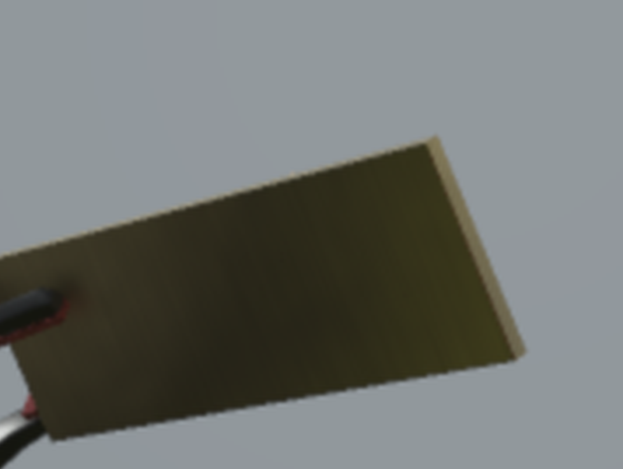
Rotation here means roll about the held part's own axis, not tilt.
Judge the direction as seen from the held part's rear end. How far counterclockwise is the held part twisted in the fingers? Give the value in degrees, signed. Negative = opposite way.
+31
